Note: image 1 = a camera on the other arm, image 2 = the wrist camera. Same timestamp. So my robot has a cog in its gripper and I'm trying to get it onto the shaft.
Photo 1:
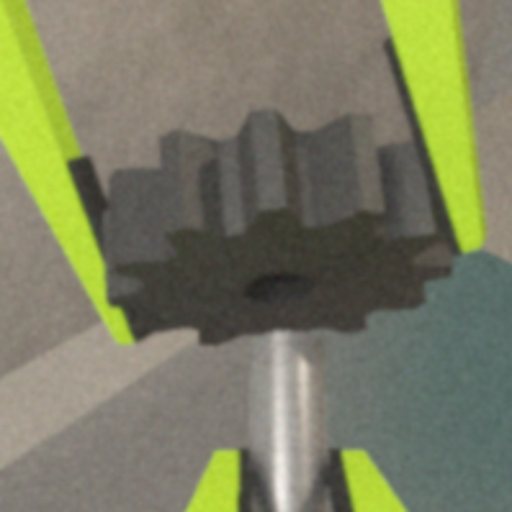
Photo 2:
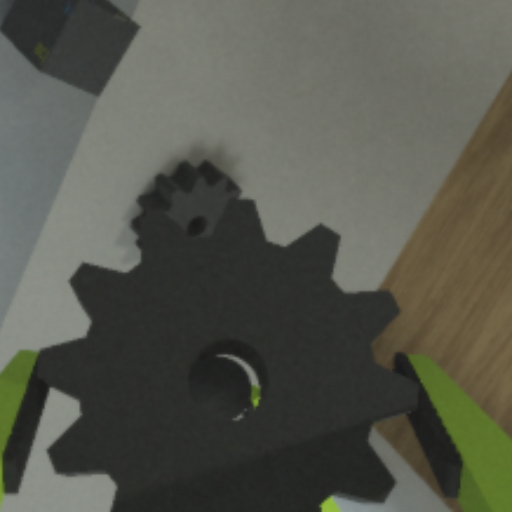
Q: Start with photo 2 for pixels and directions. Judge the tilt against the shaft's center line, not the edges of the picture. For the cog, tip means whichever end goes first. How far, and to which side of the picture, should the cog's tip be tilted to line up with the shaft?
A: 2° to the left
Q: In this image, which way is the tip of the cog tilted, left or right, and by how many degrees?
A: Right, 2 degrees
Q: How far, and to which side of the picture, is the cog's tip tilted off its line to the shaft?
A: 2° to the right
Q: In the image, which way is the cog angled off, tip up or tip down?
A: Tip up
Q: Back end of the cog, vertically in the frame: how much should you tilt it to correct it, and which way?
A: 5°, up
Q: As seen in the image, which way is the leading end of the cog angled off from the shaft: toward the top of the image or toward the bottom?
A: top
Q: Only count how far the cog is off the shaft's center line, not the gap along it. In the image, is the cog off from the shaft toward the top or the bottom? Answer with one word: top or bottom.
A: bottom
